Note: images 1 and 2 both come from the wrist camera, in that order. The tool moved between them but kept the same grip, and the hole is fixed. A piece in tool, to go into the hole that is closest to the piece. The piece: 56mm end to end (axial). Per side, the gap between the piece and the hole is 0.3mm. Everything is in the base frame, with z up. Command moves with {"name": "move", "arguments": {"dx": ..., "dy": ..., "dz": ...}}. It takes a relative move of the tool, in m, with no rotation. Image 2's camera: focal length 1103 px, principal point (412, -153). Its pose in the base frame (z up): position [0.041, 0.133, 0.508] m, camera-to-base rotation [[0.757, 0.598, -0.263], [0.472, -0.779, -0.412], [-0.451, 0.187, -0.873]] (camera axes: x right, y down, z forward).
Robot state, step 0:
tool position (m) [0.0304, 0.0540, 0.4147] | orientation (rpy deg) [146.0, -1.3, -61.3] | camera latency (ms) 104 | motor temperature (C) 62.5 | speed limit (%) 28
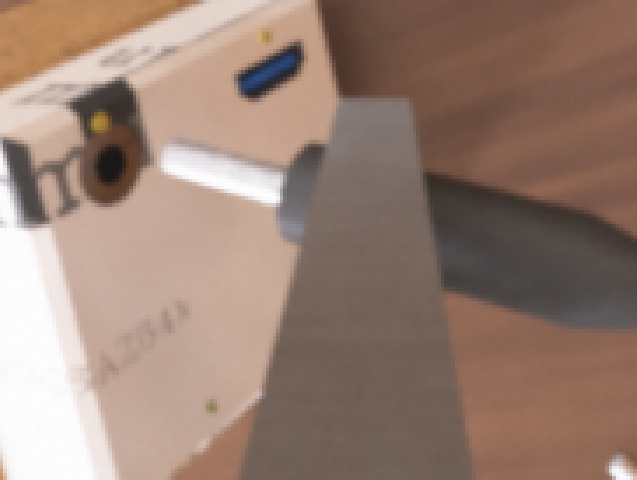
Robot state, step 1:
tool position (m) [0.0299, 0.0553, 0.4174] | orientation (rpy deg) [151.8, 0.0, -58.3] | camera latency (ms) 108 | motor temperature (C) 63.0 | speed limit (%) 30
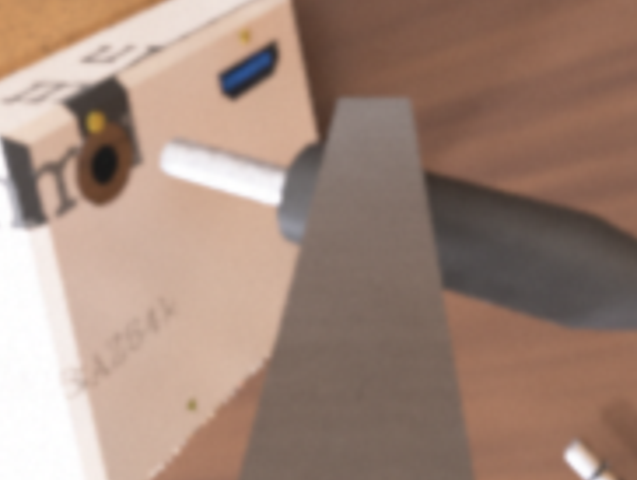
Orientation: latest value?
[151.8, 0.0, -58.3]
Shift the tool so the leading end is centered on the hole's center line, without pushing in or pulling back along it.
{"name": "move", "arguments": {"dx": 0.0007, "dy": -0.0008, "dz": 0.0012}}
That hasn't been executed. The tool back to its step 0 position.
{"name": "move", "arguments": {"dx": 0.0005, "dy": -0.0013, "dz": -0.0027}}
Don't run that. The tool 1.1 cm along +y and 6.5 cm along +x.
{"name": "move", "arguments": {"dx": 0.0650, "dy": 0.0110, "dz": 0.0000}}
